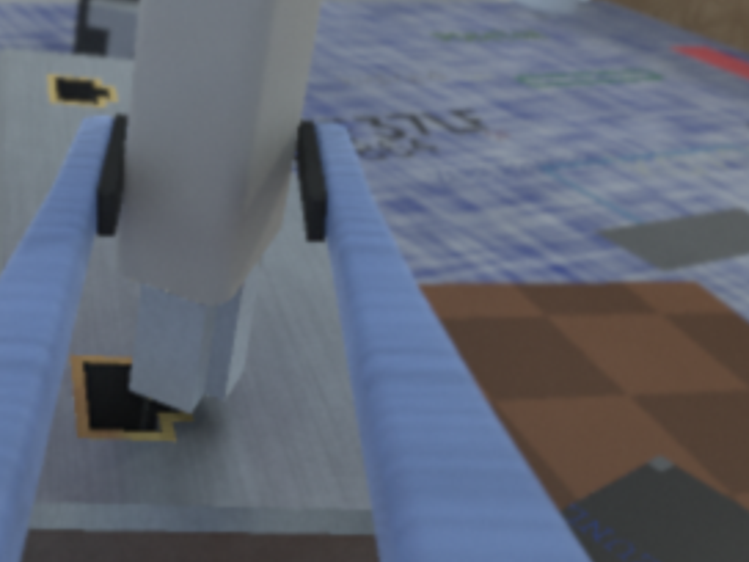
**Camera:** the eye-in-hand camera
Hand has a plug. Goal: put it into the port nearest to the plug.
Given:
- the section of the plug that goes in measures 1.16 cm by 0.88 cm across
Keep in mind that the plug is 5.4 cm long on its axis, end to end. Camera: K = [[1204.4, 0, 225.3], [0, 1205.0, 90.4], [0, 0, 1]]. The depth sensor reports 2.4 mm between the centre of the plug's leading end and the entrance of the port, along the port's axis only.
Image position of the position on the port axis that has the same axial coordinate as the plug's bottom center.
(123, 375)
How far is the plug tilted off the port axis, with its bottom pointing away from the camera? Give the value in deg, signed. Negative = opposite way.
9
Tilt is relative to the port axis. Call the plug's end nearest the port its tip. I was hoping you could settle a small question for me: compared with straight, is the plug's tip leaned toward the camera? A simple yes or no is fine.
No
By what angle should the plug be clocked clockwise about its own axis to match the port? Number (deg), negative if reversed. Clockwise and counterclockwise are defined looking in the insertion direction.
-31
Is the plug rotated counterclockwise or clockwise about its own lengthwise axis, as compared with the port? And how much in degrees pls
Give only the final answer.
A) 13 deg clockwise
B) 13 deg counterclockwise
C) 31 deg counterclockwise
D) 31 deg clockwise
D
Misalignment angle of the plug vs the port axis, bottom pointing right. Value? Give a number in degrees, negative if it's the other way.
1
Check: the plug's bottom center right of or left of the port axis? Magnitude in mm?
5.8 mm right
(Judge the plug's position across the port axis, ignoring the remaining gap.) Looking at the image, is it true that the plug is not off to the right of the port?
No
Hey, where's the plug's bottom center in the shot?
(183, 368)
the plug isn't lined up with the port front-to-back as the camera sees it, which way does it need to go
forward, toward the camera
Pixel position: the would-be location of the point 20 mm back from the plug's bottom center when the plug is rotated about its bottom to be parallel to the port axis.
(213, 188)
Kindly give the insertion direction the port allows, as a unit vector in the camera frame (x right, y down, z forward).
[-0.15, 0.94, 0.31]
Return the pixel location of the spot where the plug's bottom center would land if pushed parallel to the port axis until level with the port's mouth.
(180, 389)
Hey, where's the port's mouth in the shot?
(120, 396)
